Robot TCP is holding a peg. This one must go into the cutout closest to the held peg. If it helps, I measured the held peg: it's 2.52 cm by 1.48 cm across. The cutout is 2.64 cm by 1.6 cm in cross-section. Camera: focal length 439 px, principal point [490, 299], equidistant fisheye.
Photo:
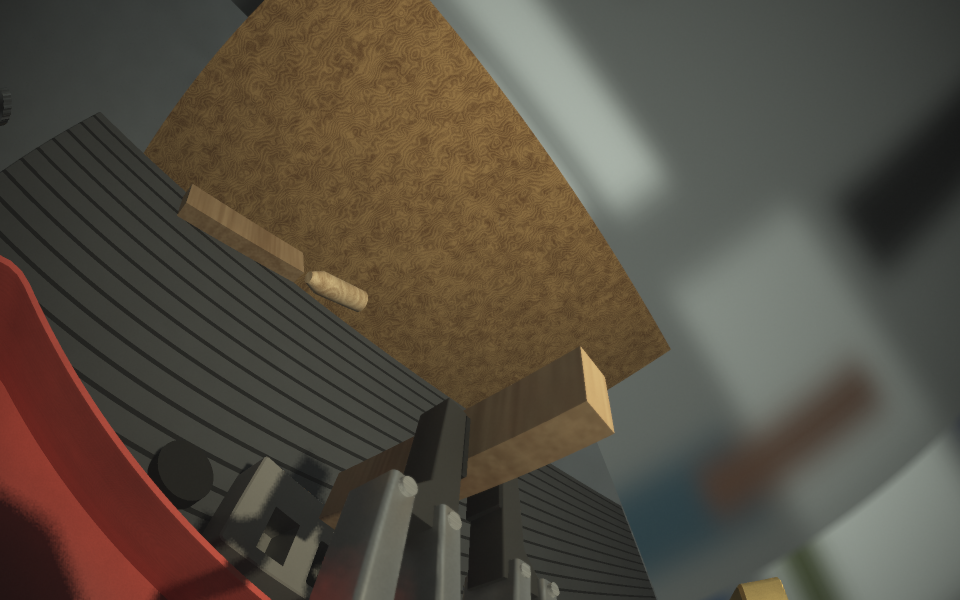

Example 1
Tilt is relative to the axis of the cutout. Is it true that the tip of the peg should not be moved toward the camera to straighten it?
No
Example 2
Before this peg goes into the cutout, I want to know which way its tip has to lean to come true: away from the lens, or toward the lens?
Toward the lens
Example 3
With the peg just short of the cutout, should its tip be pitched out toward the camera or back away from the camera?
Out toward the camera
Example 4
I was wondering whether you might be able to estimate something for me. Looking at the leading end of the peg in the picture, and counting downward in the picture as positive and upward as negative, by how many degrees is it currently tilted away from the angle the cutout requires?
-3°
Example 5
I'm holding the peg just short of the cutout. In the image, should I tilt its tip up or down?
Down
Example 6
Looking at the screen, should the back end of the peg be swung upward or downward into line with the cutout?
upward
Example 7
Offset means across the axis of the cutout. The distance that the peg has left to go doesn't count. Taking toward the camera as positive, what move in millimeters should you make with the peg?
5.5 mm
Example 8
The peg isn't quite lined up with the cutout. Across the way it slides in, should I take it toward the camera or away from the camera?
toward
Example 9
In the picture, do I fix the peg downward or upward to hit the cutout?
Fix it downward in the picture.
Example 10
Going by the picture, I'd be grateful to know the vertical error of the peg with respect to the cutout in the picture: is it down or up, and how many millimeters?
Up, 0.7 mm
